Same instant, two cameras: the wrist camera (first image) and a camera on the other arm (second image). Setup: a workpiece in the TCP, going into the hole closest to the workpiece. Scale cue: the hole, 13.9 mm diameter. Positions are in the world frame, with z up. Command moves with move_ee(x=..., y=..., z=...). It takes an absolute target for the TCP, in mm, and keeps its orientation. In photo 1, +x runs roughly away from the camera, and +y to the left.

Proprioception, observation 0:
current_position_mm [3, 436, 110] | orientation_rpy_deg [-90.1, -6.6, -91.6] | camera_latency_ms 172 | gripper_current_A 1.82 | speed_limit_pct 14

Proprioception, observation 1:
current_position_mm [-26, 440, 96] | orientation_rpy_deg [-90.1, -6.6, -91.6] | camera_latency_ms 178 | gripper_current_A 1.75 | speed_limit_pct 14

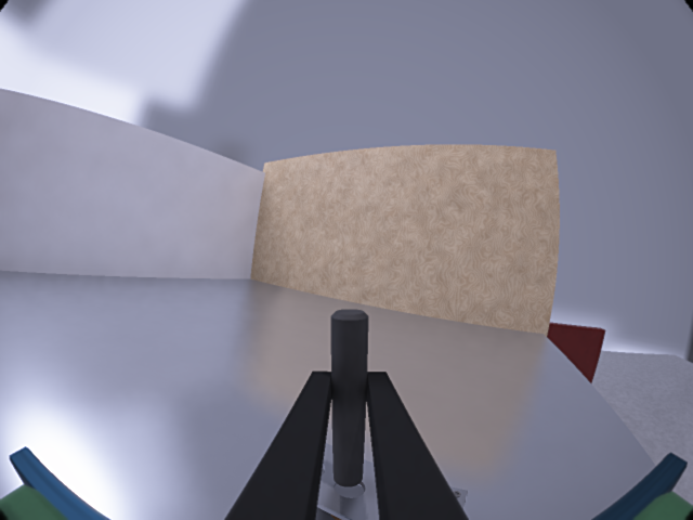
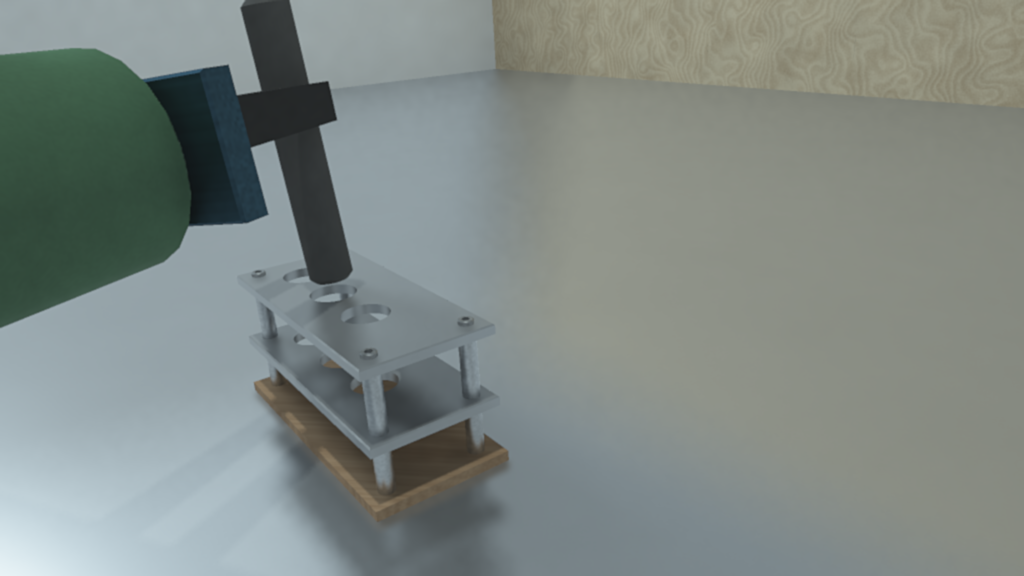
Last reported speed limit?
14%
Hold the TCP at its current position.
move_ee(x=-26, y=440, z=96)
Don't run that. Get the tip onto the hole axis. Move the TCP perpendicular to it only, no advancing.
move_ee(x=-28, y=439, z=96)
